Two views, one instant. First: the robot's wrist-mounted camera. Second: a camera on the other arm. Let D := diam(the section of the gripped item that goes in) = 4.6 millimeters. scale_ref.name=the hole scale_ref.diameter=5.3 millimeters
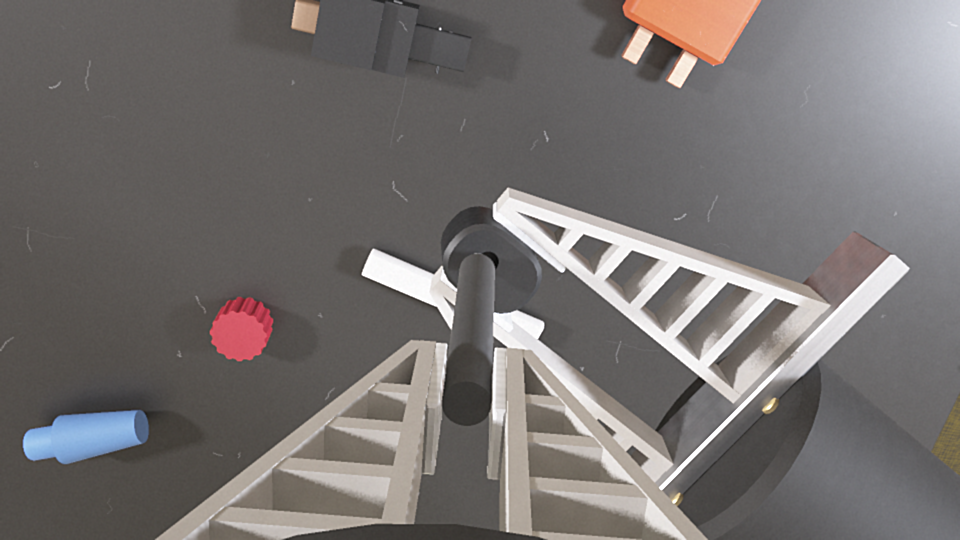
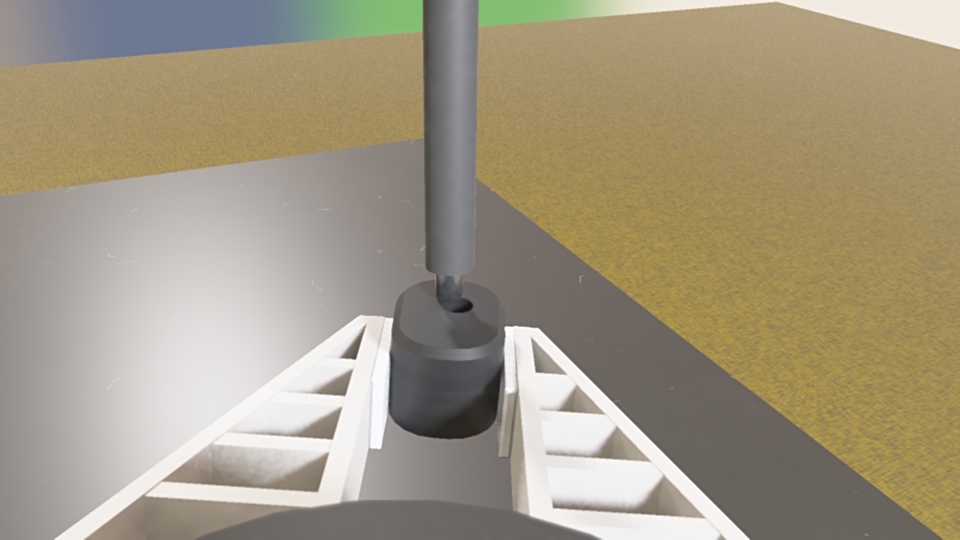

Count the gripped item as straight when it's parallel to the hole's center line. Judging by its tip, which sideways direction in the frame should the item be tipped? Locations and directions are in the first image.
Left
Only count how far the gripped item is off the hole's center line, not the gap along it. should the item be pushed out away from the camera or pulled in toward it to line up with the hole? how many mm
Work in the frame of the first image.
pushed out away from the camera, 0.6 mm
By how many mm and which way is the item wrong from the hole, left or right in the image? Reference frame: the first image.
2.3 mm left
